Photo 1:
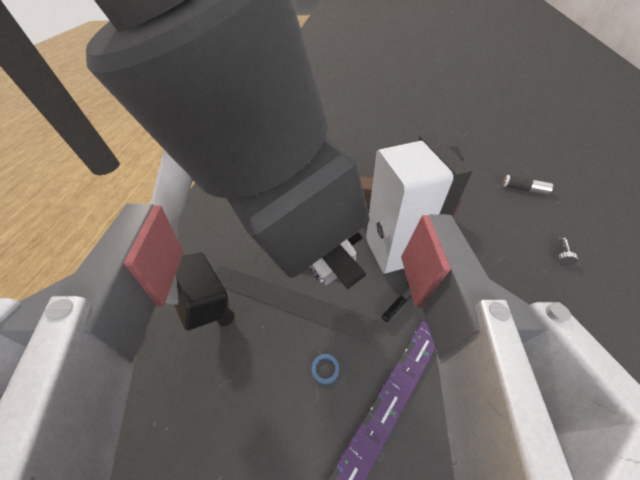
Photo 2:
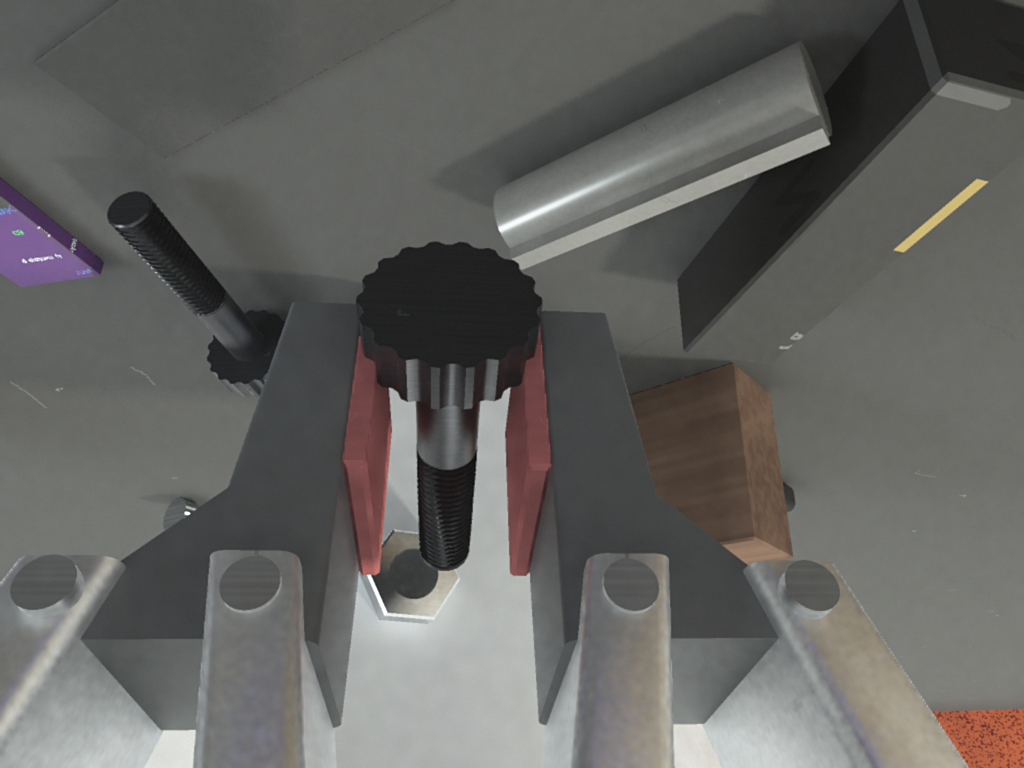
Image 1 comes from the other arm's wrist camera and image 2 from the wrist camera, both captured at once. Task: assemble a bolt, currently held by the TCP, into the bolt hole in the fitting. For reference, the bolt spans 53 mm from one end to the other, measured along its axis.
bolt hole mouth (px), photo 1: (380, 230)
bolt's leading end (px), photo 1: (360, 235)
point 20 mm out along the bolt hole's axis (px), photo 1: (358, 235)
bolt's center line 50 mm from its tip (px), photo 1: (313, 269)
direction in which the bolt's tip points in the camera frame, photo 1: [0.80, -0.59, 0.10]
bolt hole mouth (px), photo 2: (413, 573)
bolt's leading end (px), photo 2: (444, 549)
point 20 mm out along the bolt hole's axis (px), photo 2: (446, 547)
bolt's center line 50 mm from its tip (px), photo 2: (450, 319)
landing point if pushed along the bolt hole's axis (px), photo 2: (415, 573)
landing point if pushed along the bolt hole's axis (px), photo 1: (379, 230)
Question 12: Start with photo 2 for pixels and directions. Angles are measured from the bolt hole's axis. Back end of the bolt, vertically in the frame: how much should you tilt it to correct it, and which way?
15°, down
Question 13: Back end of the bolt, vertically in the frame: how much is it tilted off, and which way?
15°, up
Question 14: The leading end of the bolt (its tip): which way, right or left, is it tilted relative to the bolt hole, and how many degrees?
Right, 16°
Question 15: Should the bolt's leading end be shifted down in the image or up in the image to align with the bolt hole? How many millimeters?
0 mm
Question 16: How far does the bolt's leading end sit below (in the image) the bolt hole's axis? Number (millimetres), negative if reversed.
0
